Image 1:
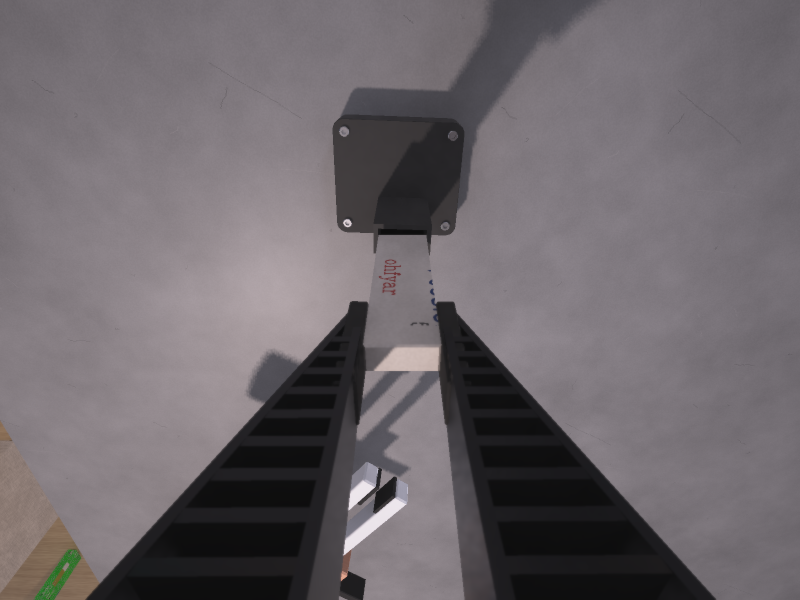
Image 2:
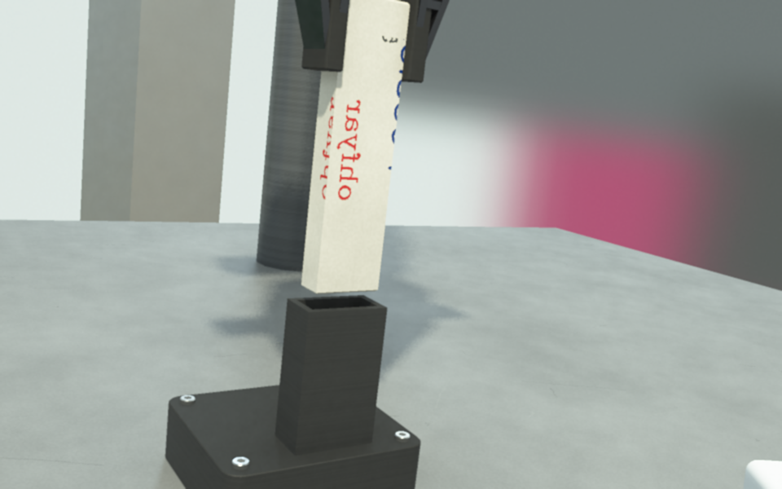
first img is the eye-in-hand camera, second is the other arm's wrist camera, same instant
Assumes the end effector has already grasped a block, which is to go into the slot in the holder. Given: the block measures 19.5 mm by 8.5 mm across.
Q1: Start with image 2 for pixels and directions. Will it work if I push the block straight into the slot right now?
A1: Yes. It's lined up and straight, so push it straight in.
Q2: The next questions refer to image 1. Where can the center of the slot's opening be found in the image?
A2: (402, 239)
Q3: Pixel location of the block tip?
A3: (402, 244)
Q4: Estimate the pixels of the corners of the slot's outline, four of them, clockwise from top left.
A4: (378, 228), (426, 230), (425, 250), (378, 249)
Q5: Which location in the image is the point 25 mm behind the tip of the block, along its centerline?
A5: (402, 269)
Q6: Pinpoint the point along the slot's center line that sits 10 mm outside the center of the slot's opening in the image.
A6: (402, 249)
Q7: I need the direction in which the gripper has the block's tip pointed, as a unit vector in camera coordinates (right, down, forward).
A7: [-0.01, -0.50, 0.86]
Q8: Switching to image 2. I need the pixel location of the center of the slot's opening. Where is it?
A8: (337, 303)
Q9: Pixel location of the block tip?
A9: (339, 289)
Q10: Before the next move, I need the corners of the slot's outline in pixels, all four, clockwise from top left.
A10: (297, 300), (361, 297), (377, 306), (312, 309)
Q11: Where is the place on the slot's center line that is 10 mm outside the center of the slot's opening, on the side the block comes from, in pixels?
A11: (341, 267)
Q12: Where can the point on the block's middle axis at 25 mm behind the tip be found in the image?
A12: (349, 199)
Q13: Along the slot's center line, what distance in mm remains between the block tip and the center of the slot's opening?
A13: 4 mm
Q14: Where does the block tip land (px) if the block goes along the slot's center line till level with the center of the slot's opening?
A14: (338, 303)
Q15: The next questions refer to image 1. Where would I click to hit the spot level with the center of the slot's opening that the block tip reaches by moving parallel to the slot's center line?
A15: (402, 240)
